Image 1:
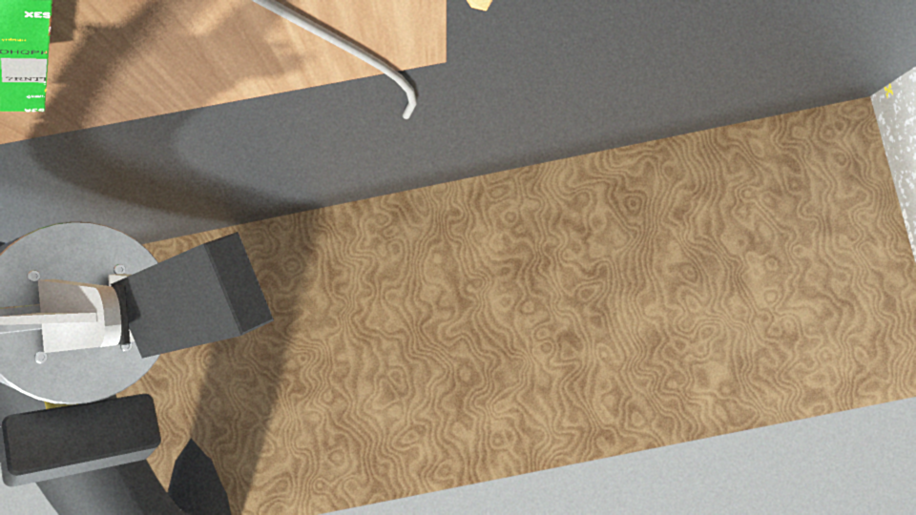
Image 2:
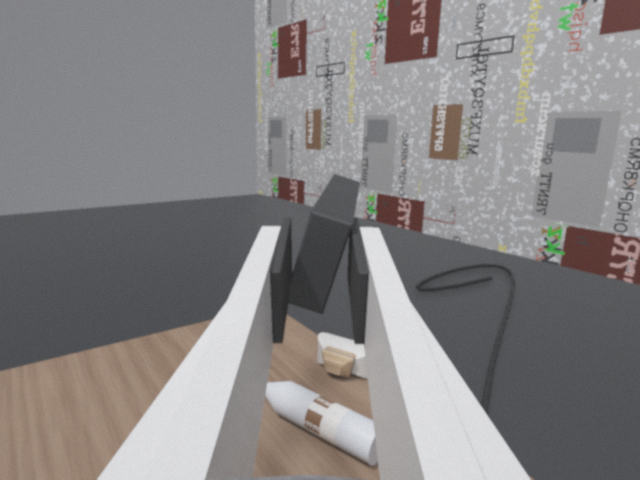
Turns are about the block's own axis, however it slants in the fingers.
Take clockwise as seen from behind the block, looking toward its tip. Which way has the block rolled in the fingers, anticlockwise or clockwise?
clockwise
